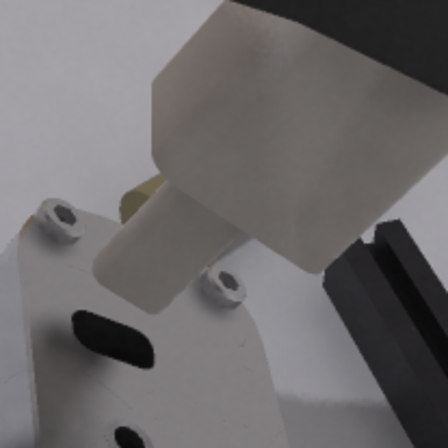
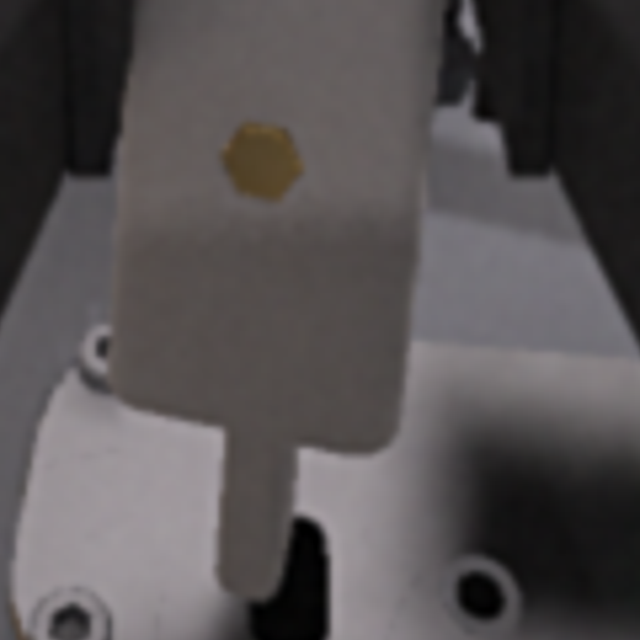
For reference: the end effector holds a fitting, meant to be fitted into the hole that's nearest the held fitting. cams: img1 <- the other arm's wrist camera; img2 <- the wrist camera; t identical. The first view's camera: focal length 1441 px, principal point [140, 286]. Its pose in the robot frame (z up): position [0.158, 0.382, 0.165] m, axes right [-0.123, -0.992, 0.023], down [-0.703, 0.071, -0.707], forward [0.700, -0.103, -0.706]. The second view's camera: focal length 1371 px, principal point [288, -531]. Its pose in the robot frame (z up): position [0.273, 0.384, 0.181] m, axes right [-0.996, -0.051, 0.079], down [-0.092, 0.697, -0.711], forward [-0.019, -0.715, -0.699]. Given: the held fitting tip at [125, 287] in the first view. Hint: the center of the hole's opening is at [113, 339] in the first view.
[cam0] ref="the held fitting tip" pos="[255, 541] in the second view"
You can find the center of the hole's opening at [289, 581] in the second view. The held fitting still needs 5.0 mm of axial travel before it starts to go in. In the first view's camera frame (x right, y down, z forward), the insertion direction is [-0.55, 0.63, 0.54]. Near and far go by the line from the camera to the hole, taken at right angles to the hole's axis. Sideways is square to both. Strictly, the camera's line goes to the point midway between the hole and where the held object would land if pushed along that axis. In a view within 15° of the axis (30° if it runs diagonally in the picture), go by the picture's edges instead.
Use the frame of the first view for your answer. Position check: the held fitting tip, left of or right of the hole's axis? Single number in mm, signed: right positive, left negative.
-2.8
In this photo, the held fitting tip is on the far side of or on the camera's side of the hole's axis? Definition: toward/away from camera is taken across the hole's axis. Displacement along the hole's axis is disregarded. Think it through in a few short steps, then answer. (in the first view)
The first view: tip at [125, 287], hole at [113, 339]
The second view: tip at [255, 541], hole at [289, 581]
Let g be the gap along the axis, d the offset away from the first view's camera, and s the offset to the right in the first view
s ≈ -2.8 mm
In the first view it looks 5.0 mm out along the axis: 0.82 g + 0.57 d + 0.01 s = 5.0
In the second view it looks -2.8 mm across the axis (right is positive): -0.89 d + 0.46 s = -2.8
Solving: g = 5.0 mm, d = 1.7 mm
Final answer: Far side
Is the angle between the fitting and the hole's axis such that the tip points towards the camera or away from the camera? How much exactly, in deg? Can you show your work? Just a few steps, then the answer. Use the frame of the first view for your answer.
Tip at [125, 287]
30 mm back along its center line: [313, 94]
If it were straight, that would be at [297, 89]
The difference has a component of 7.1 px away from the camera
At about 4.05 px/mm, that's 7.1 / 4.05 = 1.8 mm
Its back end leans asin(1.8 / 30) = 3° that way, so its tip points towards the camera
Final answer: Towards, 3°
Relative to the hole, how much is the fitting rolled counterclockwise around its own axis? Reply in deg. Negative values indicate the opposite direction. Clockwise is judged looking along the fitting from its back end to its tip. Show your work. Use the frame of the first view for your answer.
Across its tip, its midline runs from [92, 266] to [158, 307]
Matched to the hole, that would run from [92, 271] to [157, 302]
So it's rolled about 11° clockwise
Final answer: -11
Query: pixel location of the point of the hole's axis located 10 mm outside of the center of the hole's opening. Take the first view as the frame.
[166, 280]
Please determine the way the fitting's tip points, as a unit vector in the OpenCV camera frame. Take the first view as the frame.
[-0.61, 0.62, 0.49]
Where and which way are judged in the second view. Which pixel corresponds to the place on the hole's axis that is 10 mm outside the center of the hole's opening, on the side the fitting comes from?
[302, 470]
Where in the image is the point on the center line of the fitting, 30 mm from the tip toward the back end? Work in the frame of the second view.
[285, 157]
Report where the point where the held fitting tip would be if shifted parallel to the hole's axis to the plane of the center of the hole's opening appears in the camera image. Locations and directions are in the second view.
[249, 596]
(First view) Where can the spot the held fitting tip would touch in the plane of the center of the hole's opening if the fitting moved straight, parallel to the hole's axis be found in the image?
[100, 316]
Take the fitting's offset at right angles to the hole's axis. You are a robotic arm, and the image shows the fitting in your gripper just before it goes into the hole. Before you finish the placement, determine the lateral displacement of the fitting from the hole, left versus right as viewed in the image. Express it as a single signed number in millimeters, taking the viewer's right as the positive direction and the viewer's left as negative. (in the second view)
-2.8 mm
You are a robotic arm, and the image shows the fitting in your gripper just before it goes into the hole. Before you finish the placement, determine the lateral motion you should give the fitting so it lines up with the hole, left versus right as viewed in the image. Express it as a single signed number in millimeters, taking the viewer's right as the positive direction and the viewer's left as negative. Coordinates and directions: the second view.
+2.8 mm
